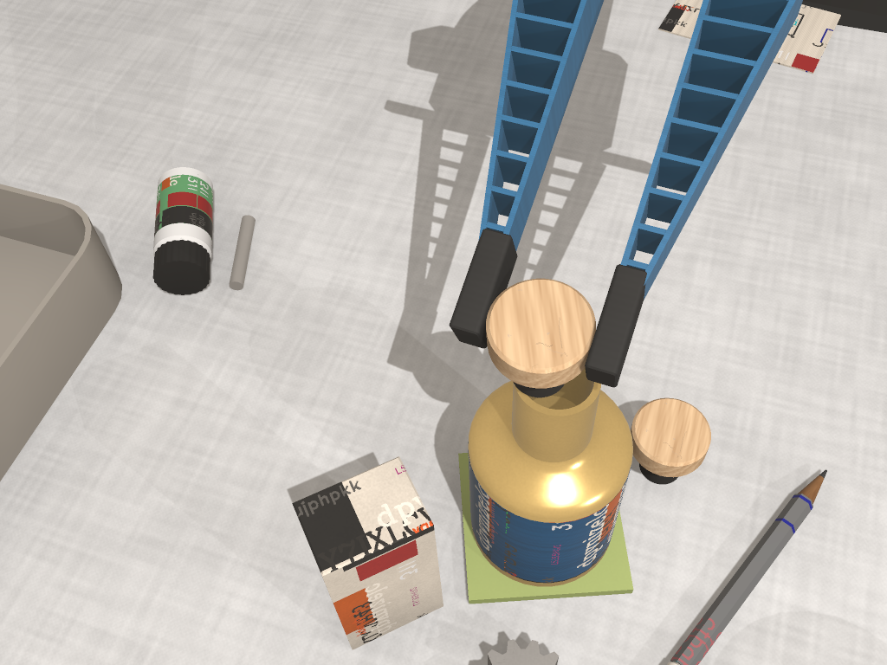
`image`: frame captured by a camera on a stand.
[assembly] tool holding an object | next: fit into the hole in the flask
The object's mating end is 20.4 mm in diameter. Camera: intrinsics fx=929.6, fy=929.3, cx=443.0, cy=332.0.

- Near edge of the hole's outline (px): (554, 409)
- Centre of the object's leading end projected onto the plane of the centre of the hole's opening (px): (538, 376)
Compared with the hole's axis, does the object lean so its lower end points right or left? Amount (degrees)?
1° right
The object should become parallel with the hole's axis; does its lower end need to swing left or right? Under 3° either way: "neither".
neither
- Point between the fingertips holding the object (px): (533, 357)
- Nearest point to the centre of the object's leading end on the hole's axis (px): (557, 373)
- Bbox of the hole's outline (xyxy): [520, 347, 594, 409]
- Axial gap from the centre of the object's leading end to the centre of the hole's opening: 2 mm
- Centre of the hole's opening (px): (557, 377)
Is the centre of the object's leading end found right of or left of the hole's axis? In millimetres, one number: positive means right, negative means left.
-5
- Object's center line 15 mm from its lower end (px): (540, 347)
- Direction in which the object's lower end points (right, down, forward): [0.08, 0.49, 0.87]
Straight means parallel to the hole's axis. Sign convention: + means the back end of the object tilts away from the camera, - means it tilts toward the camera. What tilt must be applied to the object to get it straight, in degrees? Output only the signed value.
+6
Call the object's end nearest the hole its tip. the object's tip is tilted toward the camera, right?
no
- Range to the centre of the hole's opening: 26.9 cm
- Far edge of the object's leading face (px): (541, 347)
